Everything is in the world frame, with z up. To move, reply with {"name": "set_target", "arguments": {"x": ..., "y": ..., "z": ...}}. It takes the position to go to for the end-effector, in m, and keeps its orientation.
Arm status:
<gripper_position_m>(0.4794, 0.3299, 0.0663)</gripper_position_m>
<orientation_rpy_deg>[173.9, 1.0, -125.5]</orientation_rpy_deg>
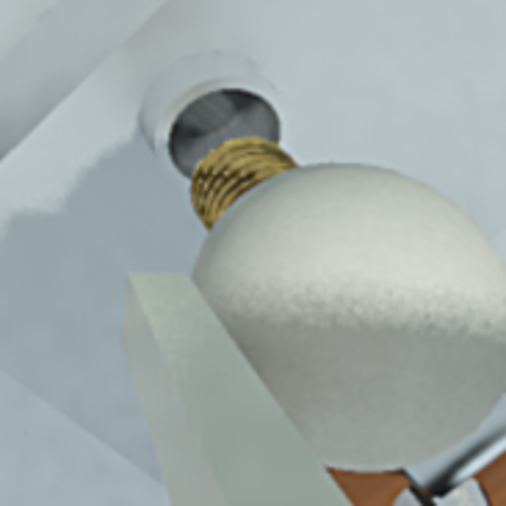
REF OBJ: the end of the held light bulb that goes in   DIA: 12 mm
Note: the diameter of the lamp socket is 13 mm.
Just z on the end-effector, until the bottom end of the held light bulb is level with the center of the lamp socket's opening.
{"name": "set_target", "arguments": {"x": 0.4794, "y": 0.3299, "z": 0.0558}}
